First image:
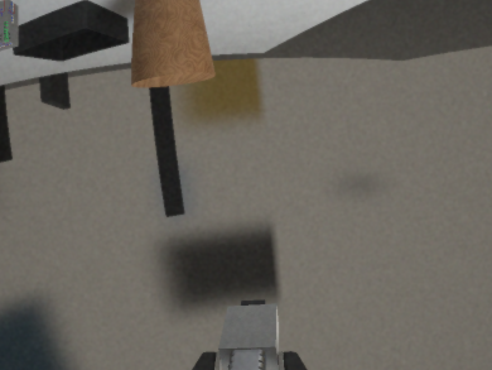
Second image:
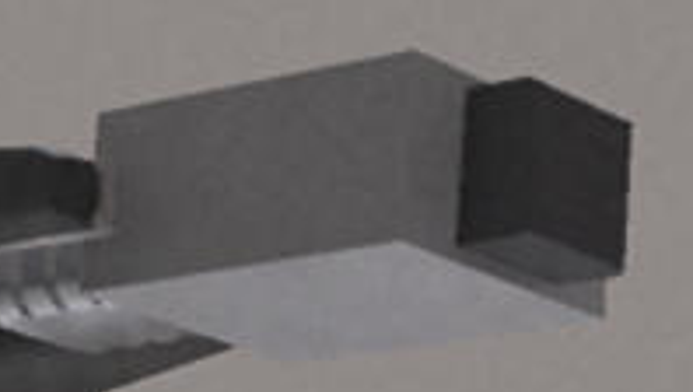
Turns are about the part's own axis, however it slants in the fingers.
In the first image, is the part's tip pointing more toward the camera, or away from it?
away
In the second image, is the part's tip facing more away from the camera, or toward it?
toward
